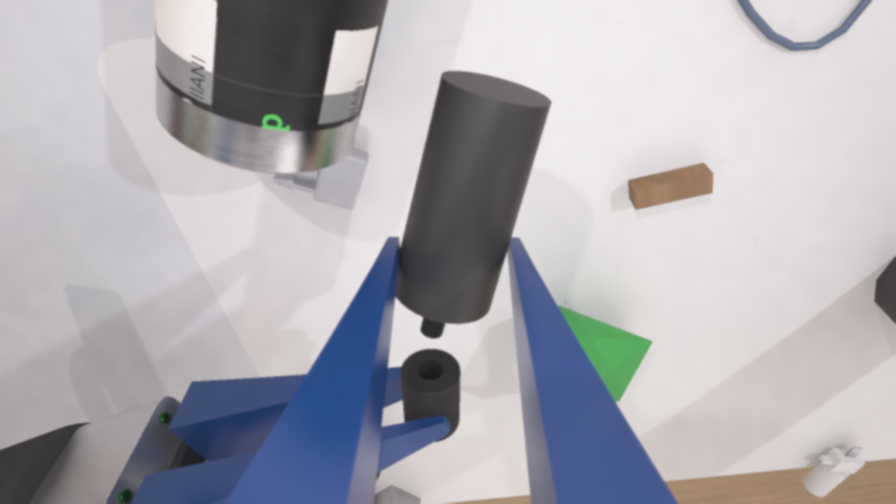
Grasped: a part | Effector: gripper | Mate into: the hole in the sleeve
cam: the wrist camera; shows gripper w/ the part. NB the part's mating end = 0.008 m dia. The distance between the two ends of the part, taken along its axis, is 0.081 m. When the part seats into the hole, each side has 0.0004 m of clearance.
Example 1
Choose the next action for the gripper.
Swing the part's rear end 13° left and 7° towards the camera, pivoting on its tip. Move the part 1 mm left and 6 mm towards the camera. Then push it straight in.
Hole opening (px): [430, 369]
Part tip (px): [431, 331]
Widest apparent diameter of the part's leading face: 23 px
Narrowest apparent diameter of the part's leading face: 14 px
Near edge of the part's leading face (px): [431, 339]
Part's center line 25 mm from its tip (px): [448, 268]
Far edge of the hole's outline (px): [430, 359]
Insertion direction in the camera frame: [0.00, 0.80, 0.59]
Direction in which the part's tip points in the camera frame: [-0.22, 0.85, 0.47]
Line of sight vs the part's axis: 53°
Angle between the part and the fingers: 98°
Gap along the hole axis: 12 mm
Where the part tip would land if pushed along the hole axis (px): [431, 356]
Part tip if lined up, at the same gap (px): [429, 344]
